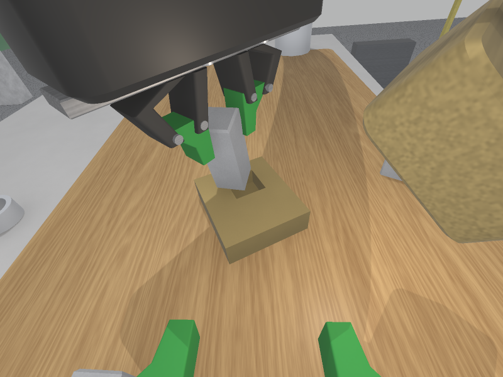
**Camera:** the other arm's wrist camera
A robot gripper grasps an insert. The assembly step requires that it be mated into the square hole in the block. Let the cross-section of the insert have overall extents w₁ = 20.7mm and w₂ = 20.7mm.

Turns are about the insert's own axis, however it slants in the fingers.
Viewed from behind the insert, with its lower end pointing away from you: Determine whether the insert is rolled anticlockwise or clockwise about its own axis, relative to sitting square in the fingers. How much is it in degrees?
27° anticlockwise
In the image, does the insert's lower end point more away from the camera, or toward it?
away
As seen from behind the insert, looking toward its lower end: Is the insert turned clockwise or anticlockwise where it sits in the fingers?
anticlockwise
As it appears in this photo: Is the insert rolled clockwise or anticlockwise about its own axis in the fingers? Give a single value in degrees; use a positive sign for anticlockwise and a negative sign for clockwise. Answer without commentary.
27
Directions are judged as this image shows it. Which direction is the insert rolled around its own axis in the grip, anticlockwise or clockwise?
anticlockwise
